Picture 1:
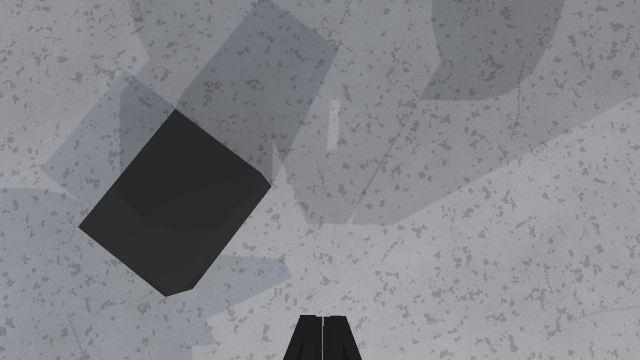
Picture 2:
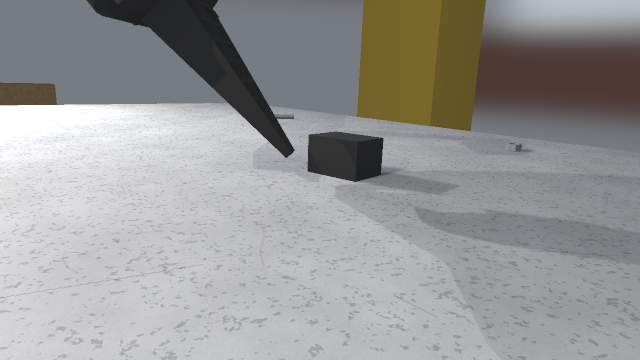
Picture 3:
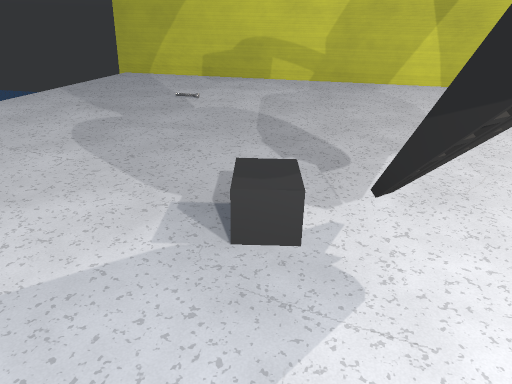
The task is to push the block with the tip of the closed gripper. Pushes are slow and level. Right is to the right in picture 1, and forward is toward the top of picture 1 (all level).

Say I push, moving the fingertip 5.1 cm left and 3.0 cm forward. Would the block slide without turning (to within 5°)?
No.
